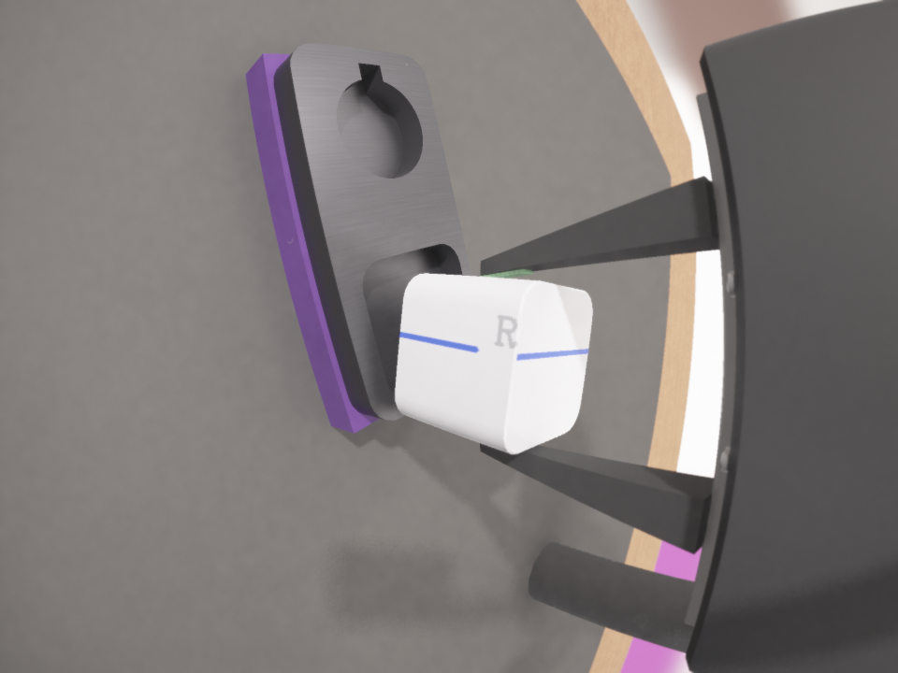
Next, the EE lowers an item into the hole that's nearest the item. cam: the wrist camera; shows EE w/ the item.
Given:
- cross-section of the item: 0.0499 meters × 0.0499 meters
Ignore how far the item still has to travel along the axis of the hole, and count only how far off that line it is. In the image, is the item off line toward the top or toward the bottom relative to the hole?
Toward the bottom

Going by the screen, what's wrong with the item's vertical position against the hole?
It's low

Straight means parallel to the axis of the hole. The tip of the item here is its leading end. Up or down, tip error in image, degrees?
Up 7°

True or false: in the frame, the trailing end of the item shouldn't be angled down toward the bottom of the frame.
True

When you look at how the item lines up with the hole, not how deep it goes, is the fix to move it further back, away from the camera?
No

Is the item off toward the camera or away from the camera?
away from the camera

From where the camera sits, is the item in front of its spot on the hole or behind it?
behind

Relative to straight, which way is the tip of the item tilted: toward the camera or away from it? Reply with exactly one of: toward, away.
toward

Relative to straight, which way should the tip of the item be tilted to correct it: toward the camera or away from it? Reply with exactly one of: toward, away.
away

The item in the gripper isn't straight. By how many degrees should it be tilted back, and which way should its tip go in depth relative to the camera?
2°, tip away from the camera

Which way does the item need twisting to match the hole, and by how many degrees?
Counterclockwise, 19°

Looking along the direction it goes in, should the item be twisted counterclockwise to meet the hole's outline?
Yes.

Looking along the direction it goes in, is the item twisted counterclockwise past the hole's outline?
No.
